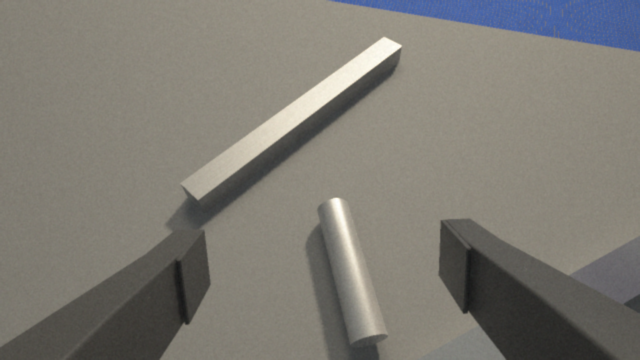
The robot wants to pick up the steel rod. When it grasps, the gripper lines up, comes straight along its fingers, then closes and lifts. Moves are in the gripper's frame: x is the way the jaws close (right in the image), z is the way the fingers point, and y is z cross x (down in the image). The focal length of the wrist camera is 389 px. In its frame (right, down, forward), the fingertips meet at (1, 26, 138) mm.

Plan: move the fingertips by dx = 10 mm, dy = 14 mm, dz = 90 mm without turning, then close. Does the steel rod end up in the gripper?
No

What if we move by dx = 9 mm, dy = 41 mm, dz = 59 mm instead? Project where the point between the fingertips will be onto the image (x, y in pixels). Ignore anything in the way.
(341, 277)

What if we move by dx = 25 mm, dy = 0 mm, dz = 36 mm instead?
(377, 217)

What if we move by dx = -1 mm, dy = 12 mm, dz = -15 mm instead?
(322, 306)
